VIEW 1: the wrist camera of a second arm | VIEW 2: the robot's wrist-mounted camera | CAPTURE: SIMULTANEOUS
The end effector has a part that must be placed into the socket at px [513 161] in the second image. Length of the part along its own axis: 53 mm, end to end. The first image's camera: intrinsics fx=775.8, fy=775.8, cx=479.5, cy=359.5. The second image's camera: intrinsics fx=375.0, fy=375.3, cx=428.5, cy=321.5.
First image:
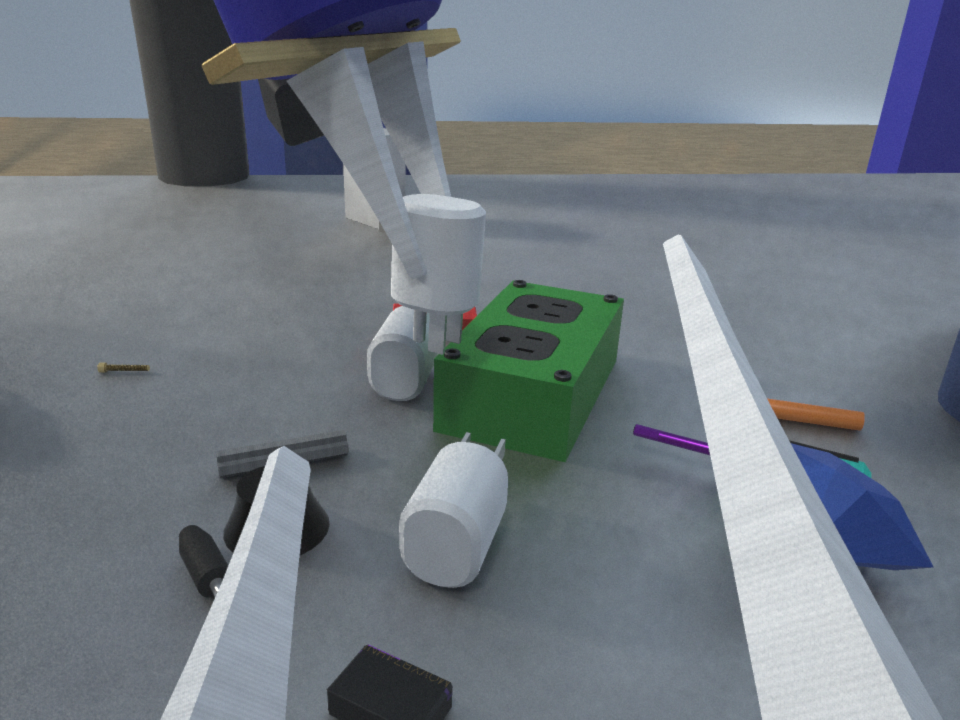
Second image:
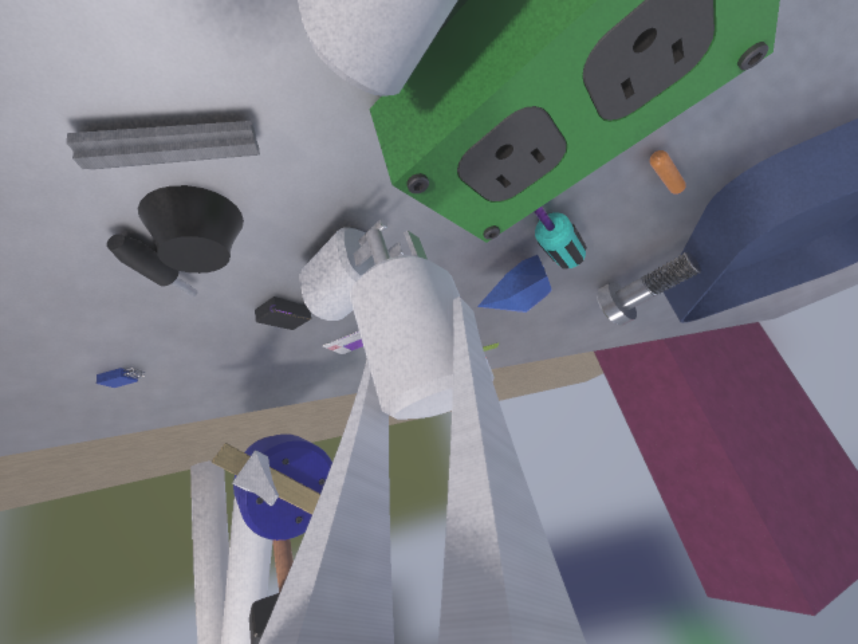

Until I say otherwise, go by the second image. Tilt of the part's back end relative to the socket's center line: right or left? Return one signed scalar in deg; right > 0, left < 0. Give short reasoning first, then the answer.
Tip at (386, 240)
50 mm back along its center line: (439, 391)
If it were straight, that would be at (428, 396)
The difference has a component of 12.5 px right
At about 3.8 px/mm, that's 12.5 / 3.8 = 3.3 mm
Its back end leans asin(3.3 / 50) = 4° that way, so its tip points left
Answer: 4
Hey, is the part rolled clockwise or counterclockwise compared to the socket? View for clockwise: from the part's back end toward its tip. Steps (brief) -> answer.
Across its tip, its midline runs from (369, 252) to (403, 226)
Matched to the socket, that would run from (371, 253) to (401, 225)
So it's rolled about 6° clockwise
Answer: Clockwise
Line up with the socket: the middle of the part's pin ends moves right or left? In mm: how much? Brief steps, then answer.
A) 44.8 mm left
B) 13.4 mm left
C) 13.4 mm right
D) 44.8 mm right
Tip at (386, 240), socket at (513, 161)
Gap along the axis ≈ 11.6 mm
Pushed straight in, it lands at (378, 210)
Its miss has a component of 144.2 px left
Scale that way ≈ 3.22 px/mm
Offset = 144.2 / 3.22 = 44.8 mm
Answer: D
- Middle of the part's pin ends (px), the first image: (432, 344)
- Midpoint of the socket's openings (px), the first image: (517, 342)
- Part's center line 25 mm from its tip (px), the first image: (436, 279)
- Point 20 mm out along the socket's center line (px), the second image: (537, 211)
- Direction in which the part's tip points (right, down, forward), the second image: [-0.32, -0.86, 0.39]
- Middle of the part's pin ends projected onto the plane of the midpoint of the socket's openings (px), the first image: (432, 371)
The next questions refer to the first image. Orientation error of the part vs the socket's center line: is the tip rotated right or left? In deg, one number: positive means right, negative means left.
-2
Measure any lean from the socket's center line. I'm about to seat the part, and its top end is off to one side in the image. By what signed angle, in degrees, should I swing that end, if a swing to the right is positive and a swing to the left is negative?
-2°
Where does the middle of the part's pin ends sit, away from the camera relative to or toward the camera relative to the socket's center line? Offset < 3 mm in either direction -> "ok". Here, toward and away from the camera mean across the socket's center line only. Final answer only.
Toward
